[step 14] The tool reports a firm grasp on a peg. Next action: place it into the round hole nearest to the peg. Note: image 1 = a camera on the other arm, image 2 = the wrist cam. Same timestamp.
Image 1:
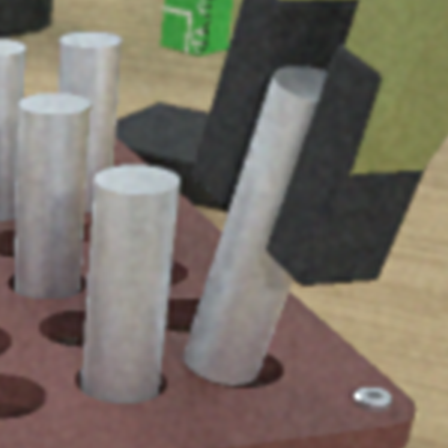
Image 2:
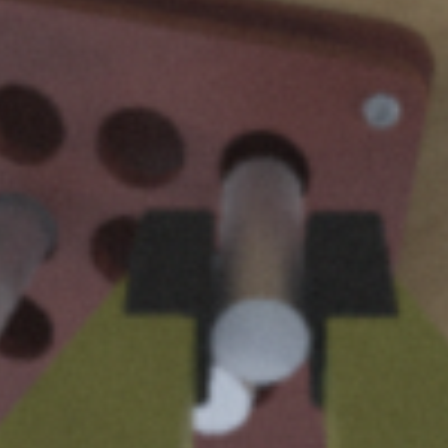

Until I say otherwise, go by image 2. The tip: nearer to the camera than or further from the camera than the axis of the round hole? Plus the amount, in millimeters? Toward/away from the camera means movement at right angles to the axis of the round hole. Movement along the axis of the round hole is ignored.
Further, 2.5 mm
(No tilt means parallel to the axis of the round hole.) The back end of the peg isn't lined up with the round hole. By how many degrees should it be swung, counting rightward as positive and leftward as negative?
-8°
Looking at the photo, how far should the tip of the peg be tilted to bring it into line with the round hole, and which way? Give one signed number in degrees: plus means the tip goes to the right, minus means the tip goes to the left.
8°
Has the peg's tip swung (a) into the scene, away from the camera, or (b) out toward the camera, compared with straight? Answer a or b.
a
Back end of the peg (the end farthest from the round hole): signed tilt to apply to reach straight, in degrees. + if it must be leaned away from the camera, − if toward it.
8°
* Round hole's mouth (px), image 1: (237, 366)
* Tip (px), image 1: (220, 362)
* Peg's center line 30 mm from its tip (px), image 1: (294, 152)
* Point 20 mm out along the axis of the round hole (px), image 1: (257, 223)
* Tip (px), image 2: (261, 194)
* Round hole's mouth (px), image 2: (264, 172)
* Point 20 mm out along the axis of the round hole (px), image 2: (233, 252)
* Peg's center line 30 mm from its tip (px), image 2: (260, 304)
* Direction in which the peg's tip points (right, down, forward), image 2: [-0.01, -0.36, 0.93]
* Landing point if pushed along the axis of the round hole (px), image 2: (263, 190)
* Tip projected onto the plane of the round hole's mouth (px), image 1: (219, 369)
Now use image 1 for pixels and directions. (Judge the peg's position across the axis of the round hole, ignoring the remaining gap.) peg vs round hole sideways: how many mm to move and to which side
2.2 mm, right
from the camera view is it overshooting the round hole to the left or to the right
to the left
